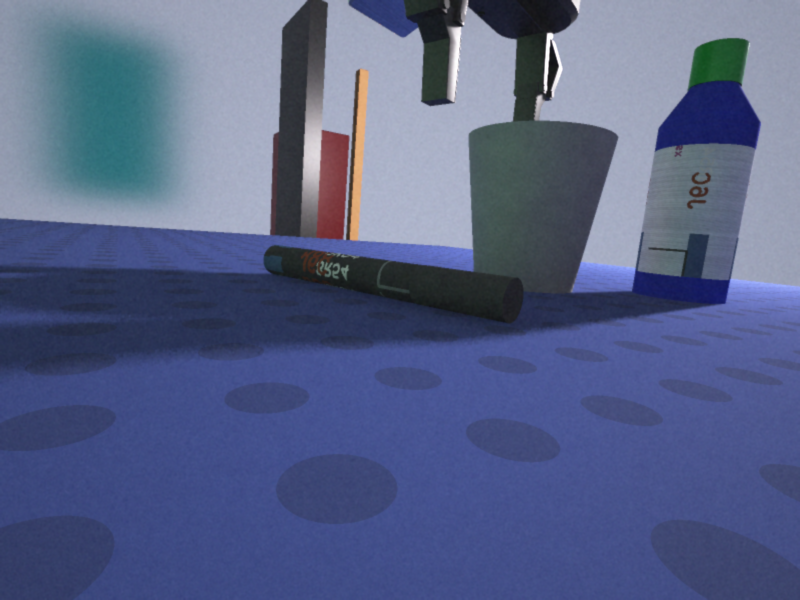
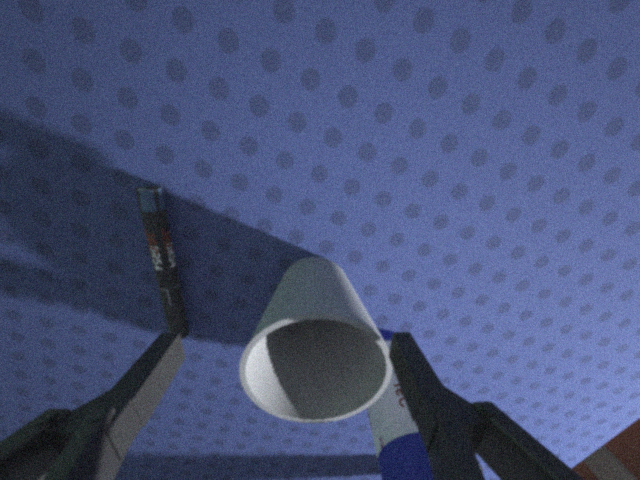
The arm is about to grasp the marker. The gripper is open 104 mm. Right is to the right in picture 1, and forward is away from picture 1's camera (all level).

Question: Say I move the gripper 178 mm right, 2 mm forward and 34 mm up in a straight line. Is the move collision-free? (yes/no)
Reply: yes
